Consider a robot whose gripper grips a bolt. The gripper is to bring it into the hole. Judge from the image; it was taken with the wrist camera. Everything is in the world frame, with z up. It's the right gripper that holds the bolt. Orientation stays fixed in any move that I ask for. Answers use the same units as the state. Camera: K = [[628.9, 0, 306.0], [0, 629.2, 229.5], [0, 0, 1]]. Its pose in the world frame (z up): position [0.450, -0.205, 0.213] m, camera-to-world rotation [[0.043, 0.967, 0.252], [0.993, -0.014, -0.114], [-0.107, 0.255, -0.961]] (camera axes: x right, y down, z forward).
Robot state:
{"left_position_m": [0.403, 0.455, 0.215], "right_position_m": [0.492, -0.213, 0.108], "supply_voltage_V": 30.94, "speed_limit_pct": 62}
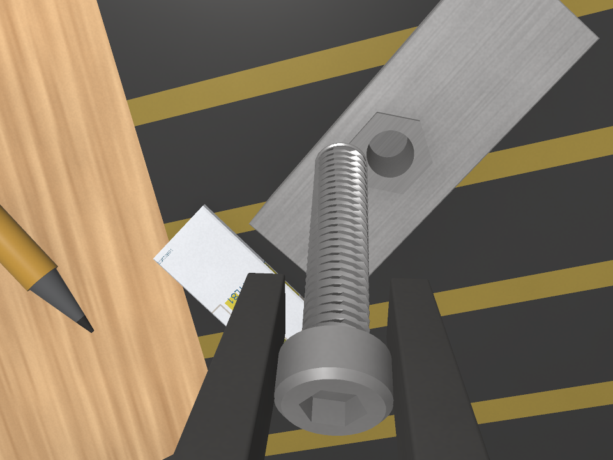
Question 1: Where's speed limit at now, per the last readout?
62%

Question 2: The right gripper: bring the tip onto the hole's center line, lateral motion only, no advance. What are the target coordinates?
[0.494, -0.201, 0.108]
